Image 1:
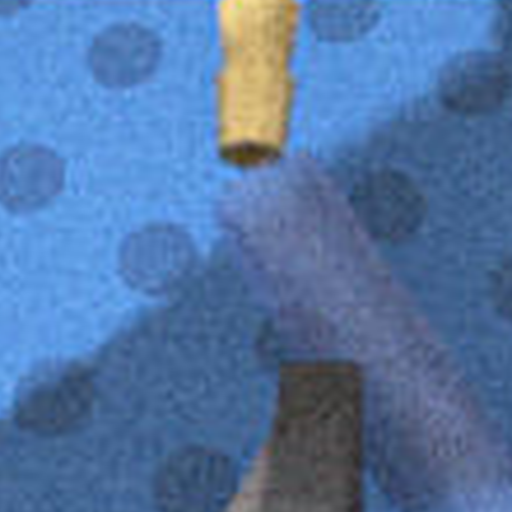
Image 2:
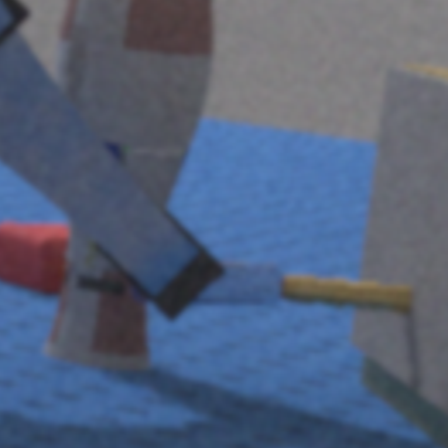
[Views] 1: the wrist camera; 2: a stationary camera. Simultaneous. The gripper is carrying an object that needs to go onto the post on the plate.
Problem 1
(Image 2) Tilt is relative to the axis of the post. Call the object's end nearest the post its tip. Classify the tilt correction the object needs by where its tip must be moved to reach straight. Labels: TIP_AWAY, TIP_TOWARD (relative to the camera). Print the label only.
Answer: TIP_TOWARD
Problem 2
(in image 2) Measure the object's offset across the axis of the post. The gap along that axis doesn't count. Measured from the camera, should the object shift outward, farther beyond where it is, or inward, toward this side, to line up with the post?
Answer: Outward
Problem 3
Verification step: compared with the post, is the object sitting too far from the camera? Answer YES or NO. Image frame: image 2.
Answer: NO
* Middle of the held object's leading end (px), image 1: (263, 188)
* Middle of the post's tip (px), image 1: (250, 155)
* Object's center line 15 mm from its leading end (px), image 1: (363, 340)
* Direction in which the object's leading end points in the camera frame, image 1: [-0.55, -0.66, 0.51]
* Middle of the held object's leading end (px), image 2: (270, 284)
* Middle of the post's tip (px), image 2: (283, 287)
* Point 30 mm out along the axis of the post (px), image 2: (147, 273)
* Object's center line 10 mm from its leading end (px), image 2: (237, 283)
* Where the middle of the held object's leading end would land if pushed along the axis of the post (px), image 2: (284, 285)
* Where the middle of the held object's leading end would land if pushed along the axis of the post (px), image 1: (265, 152)
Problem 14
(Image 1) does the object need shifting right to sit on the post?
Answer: no
